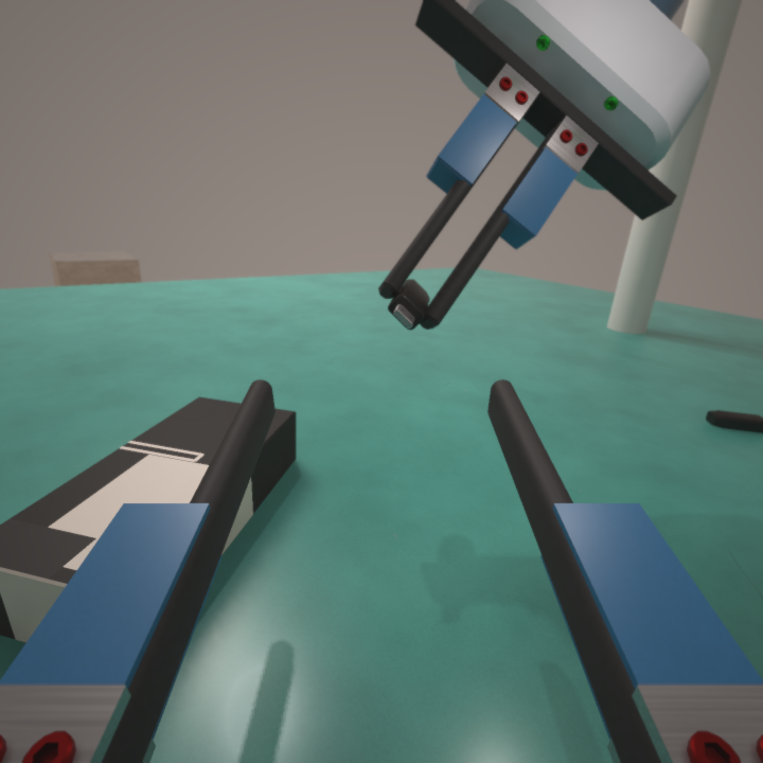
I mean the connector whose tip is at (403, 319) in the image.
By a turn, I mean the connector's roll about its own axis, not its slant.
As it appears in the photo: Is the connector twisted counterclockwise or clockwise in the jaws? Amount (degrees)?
8° clockwise
